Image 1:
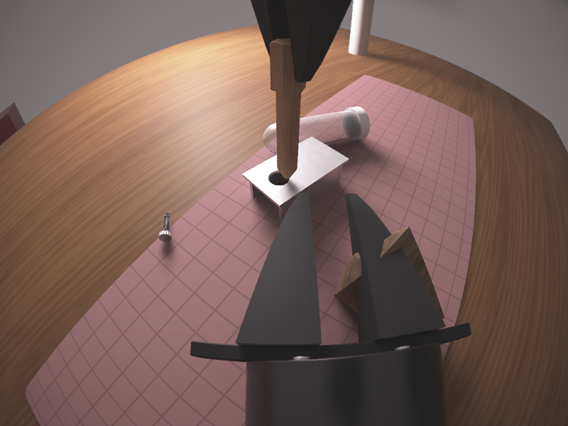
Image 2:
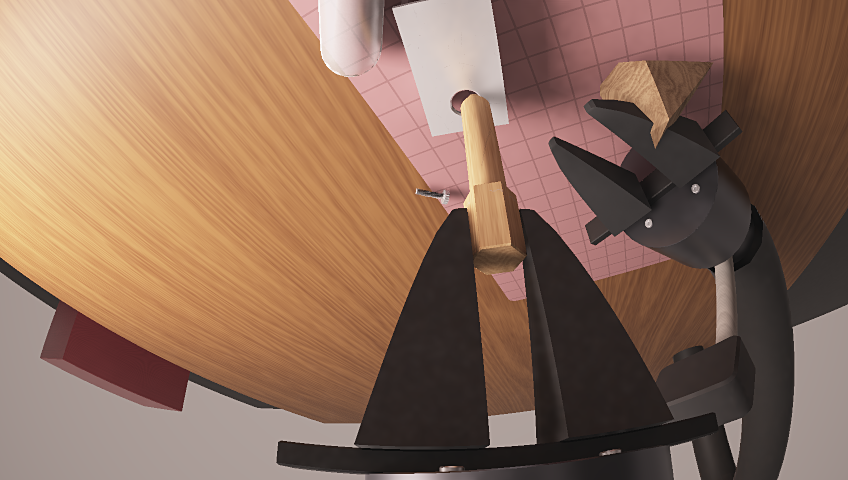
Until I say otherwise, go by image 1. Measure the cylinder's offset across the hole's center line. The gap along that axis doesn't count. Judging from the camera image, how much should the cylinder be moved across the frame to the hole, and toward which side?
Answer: 5.1 mm toward the left

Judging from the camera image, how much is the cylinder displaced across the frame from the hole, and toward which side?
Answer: 5.1 mm toward the right

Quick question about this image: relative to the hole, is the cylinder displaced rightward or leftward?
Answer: It's displaced rightward.
